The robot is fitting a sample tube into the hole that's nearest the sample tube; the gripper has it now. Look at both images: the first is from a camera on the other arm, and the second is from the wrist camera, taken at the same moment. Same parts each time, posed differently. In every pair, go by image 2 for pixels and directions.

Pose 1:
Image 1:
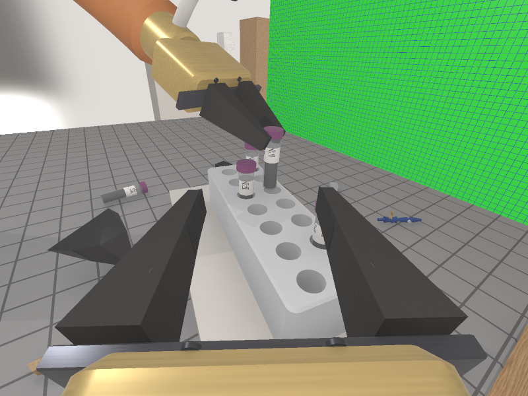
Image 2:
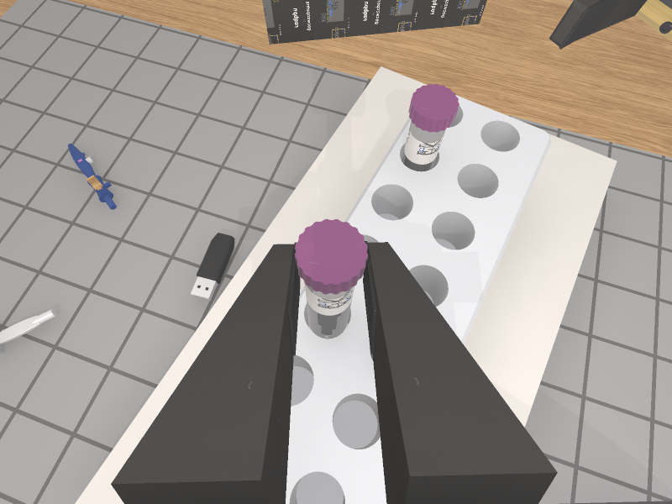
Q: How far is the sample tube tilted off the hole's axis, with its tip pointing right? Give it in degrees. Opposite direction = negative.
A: -1.8
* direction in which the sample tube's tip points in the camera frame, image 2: [-0.03, 0.44, 0.90]

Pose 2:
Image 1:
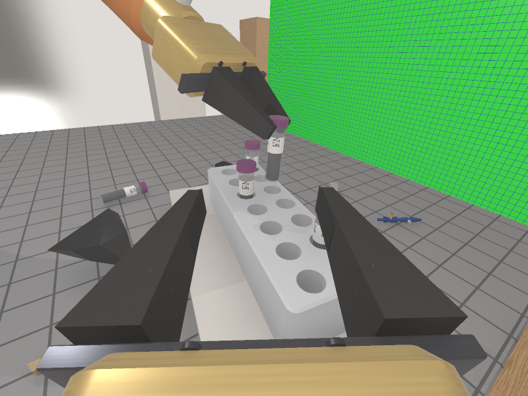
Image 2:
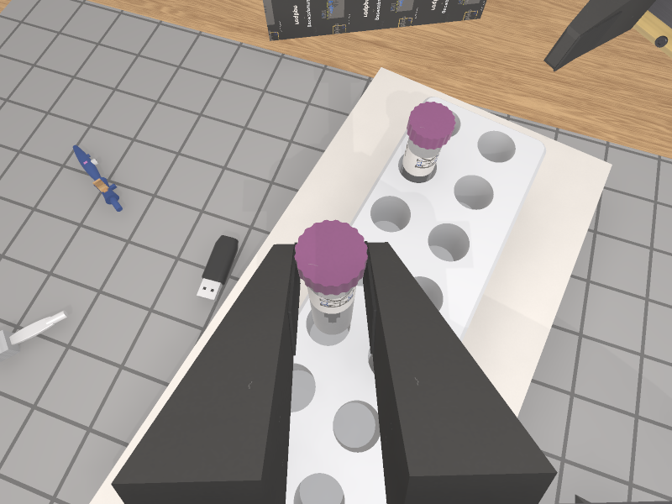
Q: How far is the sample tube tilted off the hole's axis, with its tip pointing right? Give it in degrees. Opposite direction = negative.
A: -0.2
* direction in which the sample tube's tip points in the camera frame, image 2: [0.00, 0.41, 0.91]
